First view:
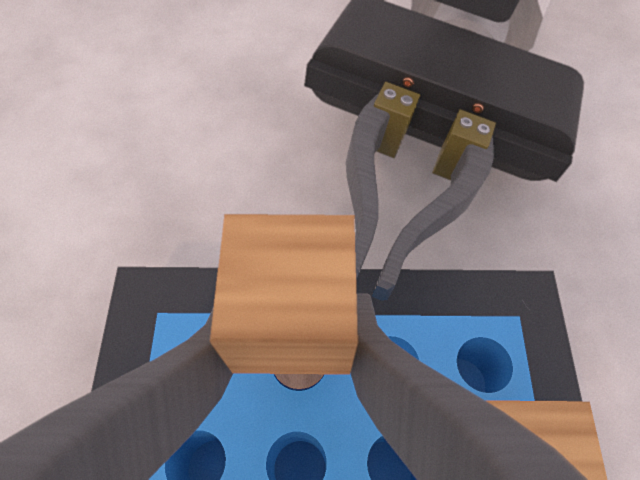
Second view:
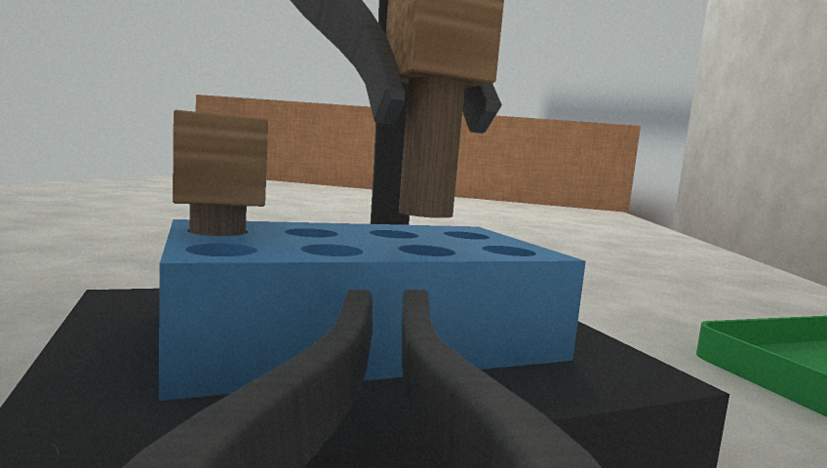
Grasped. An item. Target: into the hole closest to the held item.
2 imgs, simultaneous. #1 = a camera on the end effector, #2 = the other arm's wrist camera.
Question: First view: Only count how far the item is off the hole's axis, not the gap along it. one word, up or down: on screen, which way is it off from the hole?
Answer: down
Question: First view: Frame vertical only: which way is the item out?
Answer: Toward the bottom
